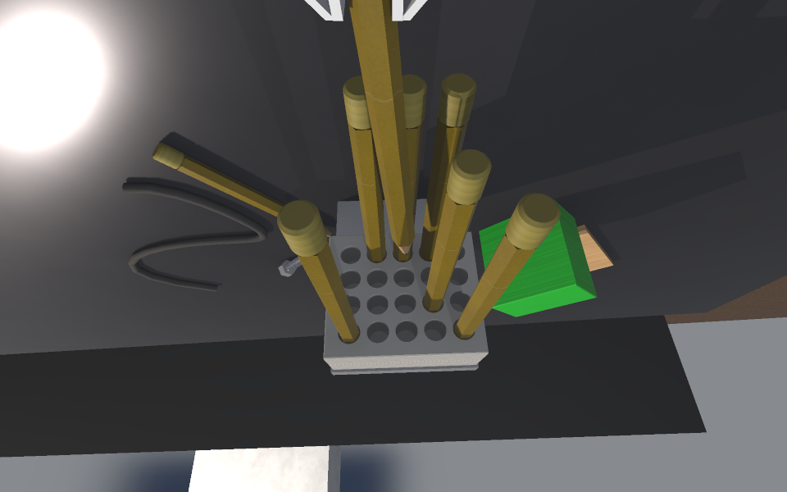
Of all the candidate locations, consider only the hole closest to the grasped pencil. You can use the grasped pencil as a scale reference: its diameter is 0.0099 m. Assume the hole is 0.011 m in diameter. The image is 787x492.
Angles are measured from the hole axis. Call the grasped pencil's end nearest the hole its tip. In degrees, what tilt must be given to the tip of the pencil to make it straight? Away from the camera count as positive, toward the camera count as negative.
+3.1°
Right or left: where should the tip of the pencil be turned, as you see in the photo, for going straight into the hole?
left
